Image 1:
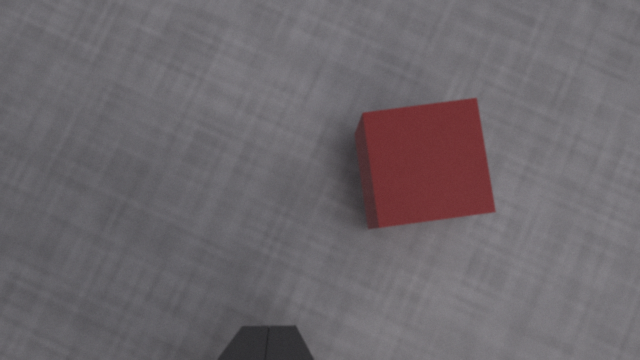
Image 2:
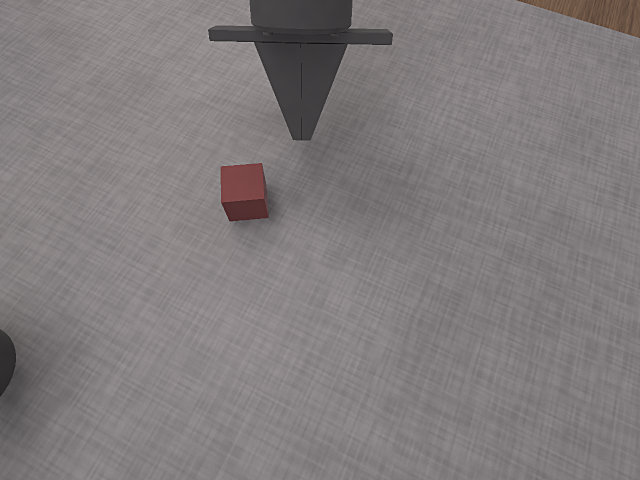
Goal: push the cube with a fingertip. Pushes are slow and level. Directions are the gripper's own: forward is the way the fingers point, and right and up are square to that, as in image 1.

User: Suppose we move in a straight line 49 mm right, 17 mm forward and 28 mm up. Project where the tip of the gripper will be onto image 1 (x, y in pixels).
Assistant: (487, 195)

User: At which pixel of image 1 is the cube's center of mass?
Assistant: (417, 169)

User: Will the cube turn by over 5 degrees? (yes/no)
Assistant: yes
